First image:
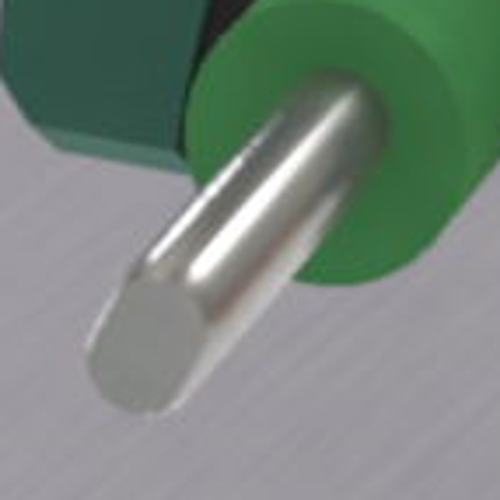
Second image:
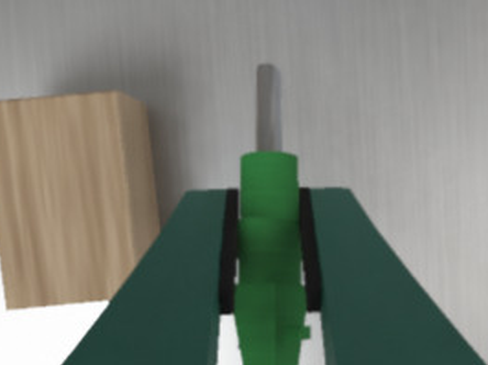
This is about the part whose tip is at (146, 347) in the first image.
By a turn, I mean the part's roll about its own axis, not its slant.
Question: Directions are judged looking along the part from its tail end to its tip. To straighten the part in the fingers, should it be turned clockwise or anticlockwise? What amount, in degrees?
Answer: Clockwise, 25°

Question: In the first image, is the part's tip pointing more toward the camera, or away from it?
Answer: Toward

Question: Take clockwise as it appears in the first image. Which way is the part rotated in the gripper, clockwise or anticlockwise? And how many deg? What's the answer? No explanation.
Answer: Clockwise, 25°

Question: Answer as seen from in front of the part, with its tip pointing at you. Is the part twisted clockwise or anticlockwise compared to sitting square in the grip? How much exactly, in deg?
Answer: Clockwise, 25°

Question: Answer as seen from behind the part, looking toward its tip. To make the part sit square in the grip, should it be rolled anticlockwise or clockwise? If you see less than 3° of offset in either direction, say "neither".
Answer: Clockwise
